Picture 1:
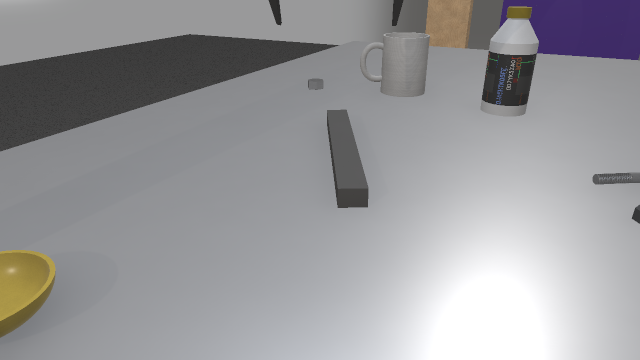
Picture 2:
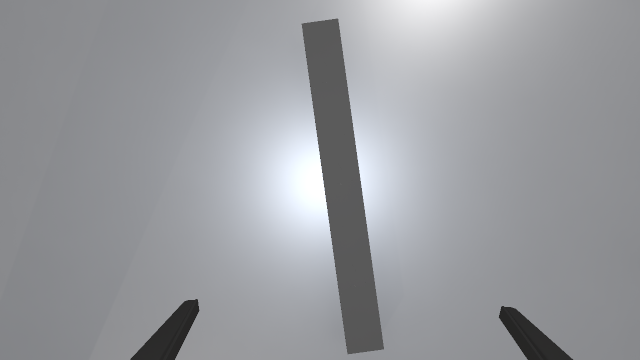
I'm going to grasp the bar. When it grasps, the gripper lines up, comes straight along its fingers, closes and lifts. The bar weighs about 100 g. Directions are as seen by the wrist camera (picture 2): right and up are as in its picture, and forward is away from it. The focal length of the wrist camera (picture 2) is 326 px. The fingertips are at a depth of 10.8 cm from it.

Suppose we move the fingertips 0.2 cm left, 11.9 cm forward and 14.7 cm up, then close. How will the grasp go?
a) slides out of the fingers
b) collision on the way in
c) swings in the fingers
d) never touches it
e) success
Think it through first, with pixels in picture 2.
Open fingertips: (259, 28) and (402, 31)
Their height above the table: 2.4 cm
Way in: clear.
Between the pads: nothing. They close 0.5 cm short of it.
Answer: d
